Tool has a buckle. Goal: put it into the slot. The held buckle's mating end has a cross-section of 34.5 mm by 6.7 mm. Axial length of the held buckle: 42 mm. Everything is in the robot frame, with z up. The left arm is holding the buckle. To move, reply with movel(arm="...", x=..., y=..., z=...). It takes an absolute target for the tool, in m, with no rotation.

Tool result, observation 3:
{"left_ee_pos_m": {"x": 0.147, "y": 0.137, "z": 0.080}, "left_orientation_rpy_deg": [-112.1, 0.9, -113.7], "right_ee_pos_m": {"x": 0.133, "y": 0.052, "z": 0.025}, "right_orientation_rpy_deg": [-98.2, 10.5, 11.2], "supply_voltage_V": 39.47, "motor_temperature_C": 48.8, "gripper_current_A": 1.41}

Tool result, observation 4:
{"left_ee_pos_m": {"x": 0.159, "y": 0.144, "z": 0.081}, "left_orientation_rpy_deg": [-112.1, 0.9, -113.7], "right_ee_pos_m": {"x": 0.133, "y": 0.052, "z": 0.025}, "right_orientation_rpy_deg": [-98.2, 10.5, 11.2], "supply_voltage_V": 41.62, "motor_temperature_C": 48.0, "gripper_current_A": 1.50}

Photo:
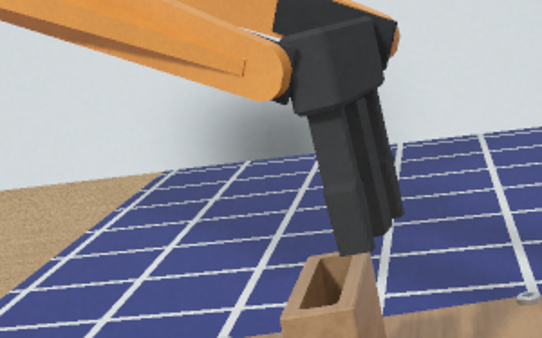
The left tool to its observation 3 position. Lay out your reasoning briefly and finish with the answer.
Now at {"x": 0.159, "y": 0.144, "z": 0.081}
Move by {"x": -0.012, "y": -0.007, "z": -0.001}
x: 0.159 - 0.012 = 0.147
y: 0.144 - 0.007 = 0.137
z: 0.081 - 0.001 = 0.080
So: movel(arm="left", x=0.147, y=0.137, z=0.080)
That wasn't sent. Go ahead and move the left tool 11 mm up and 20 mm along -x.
movel(arm="left", x=0.139, y=0.144, z=0.092)
